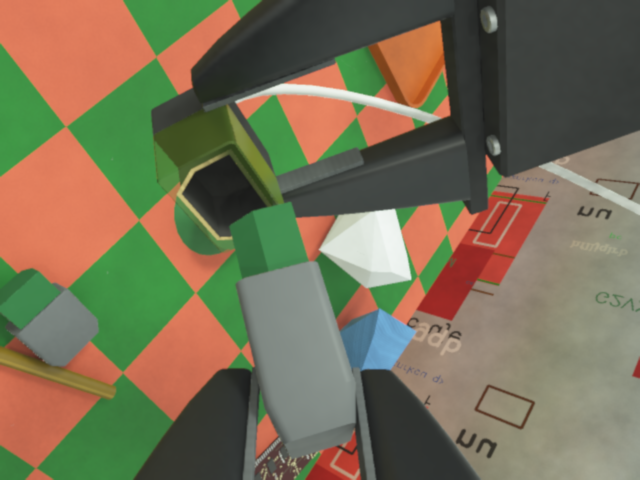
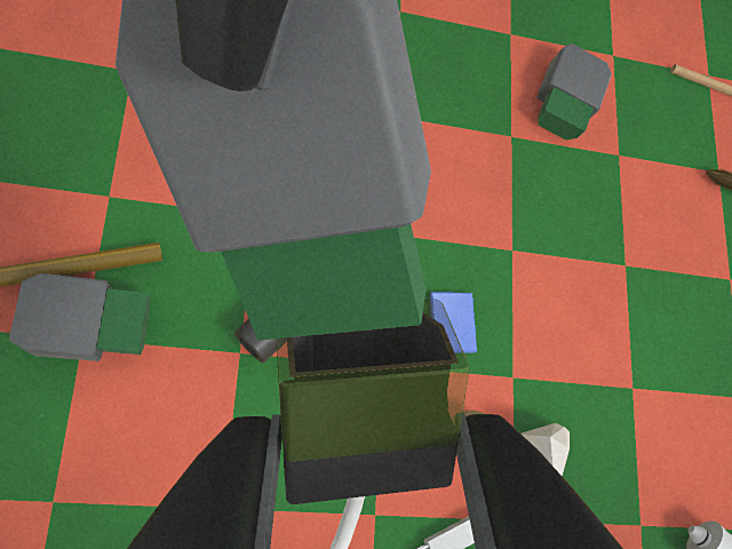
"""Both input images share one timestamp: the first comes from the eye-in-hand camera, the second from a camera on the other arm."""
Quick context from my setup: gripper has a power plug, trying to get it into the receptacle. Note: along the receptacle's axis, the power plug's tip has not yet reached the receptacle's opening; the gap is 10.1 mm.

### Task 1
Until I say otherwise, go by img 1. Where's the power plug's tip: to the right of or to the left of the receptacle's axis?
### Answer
right
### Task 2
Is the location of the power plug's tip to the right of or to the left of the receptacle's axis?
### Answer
right
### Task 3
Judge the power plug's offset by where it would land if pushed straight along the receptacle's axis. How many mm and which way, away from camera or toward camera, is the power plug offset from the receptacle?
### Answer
2 mm away from the camera.
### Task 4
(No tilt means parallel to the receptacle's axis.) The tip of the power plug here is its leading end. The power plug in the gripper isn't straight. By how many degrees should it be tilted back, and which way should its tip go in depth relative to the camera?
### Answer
15°, tip away from the camera
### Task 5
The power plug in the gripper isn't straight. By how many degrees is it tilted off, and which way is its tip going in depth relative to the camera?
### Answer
15°, tip toward the camera
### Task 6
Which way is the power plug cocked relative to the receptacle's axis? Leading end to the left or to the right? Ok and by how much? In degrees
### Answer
left, 1 deg
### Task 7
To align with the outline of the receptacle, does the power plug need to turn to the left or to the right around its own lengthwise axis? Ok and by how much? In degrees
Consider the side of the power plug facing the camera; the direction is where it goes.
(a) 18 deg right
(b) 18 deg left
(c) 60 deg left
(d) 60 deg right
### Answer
b
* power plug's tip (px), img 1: (264, 235)
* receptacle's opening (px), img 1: (228, 203)
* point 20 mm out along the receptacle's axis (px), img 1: (242, 269)
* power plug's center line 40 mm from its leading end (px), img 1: (314, 419)
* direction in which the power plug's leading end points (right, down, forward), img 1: [-0.28, -0.86, 0.44]
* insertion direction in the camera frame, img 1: [-0.26, -0.71, 0.66]
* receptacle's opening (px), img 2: (367, 337)
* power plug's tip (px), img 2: (346, 305)
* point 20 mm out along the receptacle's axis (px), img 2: (372, 224)
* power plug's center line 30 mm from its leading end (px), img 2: (280, 96)
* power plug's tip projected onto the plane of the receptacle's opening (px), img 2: (345, 360)
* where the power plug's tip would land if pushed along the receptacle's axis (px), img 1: (256, 204)
